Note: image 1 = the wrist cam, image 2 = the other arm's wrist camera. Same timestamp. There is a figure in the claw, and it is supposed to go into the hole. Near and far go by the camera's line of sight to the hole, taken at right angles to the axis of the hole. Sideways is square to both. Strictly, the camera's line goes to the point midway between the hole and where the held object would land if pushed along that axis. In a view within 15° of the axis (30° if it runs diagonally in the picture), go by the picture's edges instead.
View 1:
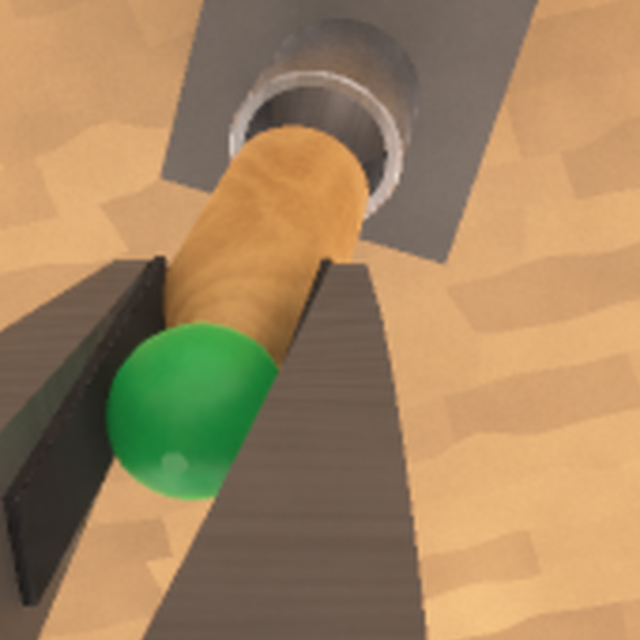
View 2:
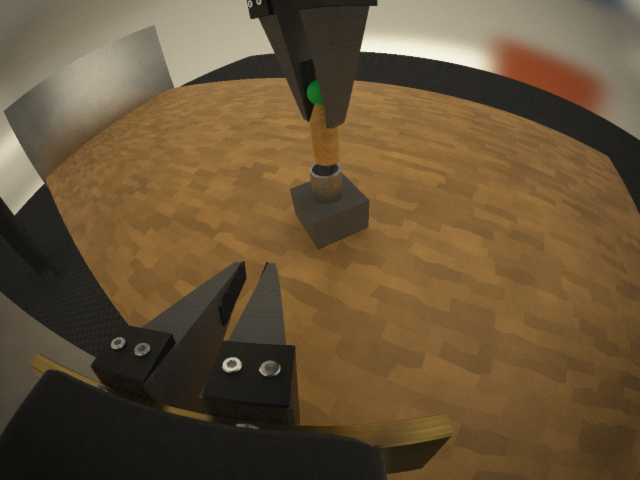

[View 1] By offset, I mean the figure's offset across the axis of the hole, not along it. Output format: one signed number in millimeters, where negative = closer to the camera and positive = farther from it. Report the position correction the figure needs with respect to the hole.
-2.0

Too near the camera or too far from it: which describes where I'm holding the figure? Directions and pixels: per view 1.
Too far from it.
